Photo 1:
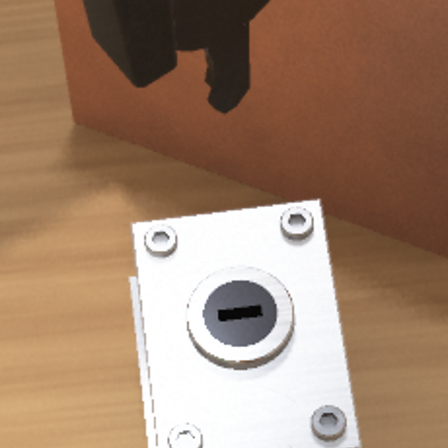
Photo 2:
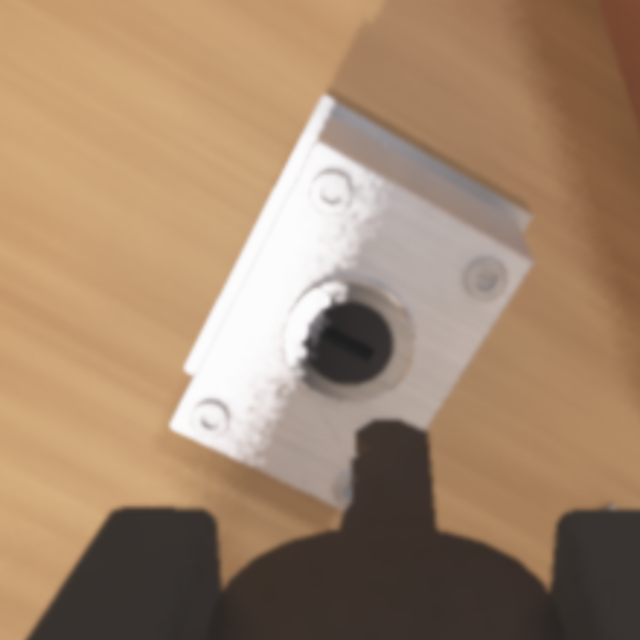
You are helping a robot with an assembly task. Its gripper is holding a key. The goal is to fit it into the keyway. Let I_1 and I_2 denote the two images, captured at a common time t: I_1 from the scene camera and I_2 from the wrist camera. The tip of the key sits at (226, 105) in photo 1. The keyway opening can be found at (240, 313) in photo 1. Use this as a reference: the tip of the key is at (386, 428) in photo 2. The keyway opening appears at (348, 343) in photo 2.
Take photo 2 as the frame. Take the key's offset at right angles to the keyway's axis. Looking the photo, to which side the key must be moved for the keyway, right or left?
Left

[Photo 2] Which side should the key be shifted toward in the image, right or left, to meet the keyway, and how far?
Left, 5.6 mm

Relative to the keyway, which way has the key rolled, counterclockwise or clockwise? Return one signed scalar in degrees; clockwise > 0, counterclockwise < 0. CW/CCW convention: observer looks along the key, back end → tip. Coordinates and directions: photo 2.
-29

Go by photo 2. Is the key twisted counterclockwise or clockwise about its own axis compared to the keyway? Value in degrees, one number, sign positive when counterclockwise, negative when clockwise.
29

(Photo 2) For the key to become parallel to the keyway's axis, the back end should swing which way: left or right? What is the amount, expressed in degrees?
left, 1 deg

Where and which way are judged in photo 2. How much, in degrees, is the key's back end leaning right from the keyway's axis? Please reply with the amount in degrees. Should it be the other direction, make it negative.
1

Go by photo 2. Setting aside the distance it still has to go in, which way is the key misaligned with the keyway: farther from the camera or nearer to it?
Nearer

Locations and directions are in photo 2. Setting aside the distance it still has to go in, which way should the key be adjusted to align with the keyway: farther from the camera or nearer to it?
Farther

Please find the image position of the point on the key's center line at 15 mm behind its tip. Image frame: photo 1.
(224, 52)

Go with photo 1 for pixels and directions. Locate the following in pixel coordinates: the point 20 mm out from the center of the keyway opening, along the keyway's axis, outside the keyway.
(237, 264)

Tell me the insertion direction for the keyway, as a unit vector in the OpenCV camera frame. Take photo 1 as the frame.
[0.09, 0.40, 0.91]

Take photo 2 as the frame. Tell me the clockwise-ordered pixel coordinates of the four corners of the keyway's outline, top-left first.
(328, 324), (376, 349), (368, 362), (321, 338)

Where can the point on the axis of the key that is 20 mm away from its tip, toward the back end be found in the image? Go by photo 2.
(386, 535)

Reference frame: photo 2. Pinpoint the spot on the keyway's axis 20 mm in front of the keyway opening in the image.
(340, 397)

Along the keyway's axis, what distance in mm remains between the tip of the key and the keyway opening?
51.7 mm

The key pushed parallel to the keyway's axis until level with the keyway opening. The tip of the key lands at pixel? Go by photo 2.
(393, 275)

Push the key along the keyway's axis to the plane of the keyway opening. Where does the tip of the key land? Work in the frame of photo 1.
(235, 252)
